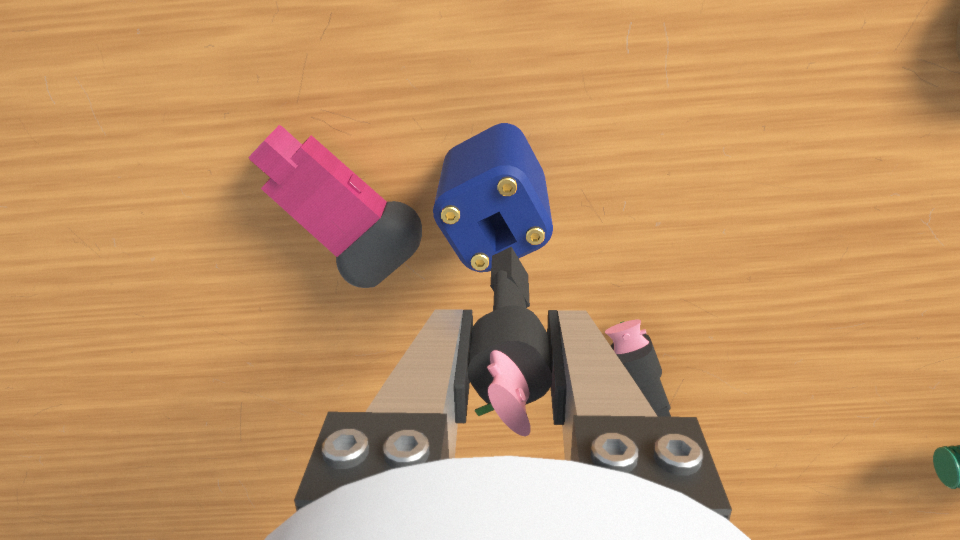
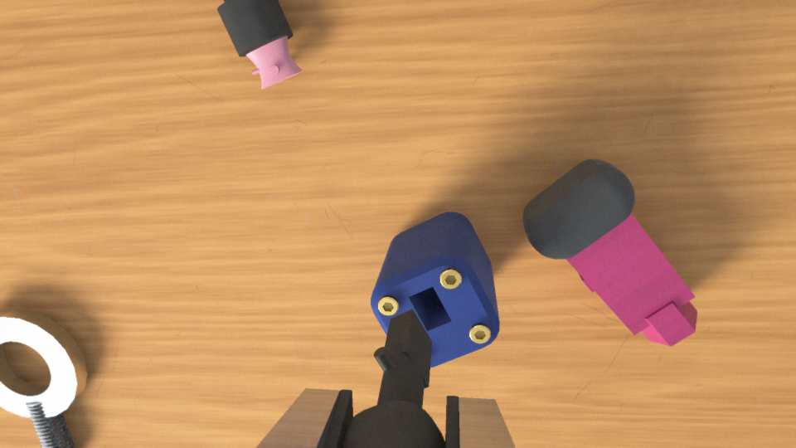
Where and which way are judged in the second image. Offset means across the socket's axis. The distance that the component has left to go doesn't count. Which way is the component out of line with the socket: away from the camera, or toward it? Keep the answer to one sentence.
It is out of line toward the camera.
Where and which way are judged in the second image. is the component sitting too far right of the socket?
no
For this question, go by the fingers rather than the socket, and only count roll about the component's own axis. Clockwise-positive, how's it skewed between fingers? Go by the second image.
-29°
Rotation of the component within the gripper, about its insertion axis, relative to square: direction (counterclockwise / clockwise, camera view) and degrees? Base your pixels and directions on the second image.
counterclockwise, 29°
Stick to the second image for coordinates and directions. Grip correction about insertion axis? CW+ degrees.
+29°
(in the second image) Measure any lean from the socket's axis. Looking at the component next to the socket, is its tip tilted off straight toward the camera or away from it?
Its tip is tilted off toward the camera.
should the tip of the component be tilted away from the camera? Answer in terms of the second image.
yes
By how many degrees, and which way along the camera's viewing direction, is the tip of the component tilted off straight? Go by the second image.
2° toward the camera
